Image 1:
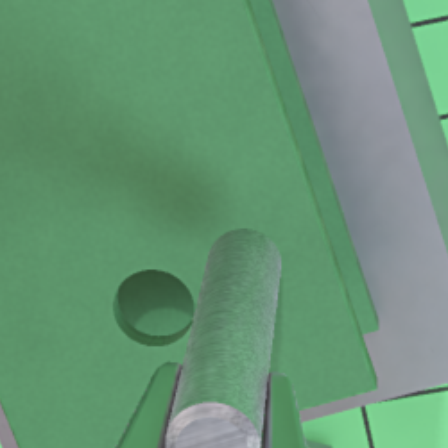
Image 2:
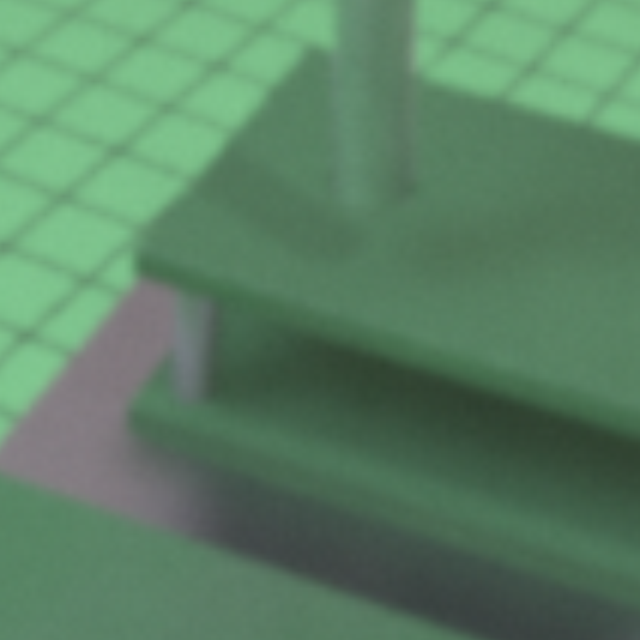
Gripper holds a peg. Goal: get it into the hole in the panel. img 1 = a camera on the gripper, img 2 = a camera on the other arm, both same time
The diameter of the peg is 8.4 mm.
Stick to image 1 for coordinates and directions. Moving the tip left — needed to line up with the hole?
Yes
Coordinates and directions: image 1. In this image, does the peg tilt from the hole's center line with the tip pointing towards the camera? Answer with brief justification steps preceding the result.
If it were straight, the peg would be seen about 19° from end-on
It's seen about 22° from end-on
Its rear end leans 22 - 19 = 3° away from the camera, so its tip points towards the camera
Final answer: Yes
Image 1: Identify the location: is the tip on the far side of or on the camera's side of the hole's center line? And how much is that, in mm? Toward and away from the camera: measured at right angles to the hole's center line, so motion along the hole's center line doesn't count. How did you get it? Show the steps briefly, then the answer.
Image 1: tip at (244, 260), hole at (153, 308)
Image 2: tip at (371, 195), hole at (372, 182)
Let g be the gap along the axis, d the offset away from image 1's camera, and s the offset to the right in image 1
s ≈ 8.3 mm
In image 1 it looks -8.9 mm out along the axis: 0.37 g + 0.93 d - 0.05 s = -8.9
In image 2 it looks -1.3 mm out along the axis: 0.82 g + 0.48 d - 0.31 s = -1.3
Solving: g = 9.0 mm, d = -12.7 mm
Final answer: Camera's side, 12.7 mm
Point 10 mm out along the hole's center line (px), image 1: (141, 338)
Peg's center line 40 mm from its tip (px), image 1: (217, 419)
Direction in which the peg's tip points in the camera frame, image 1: [0.09, -0.38, 0.92]
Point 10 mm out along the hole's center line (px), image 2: (378, 105)
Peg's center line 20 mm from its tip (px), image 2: (375, 28)
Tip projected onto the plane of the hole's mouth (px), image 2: (365, 266)
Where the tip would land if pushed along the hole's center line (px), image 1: (251, 236)
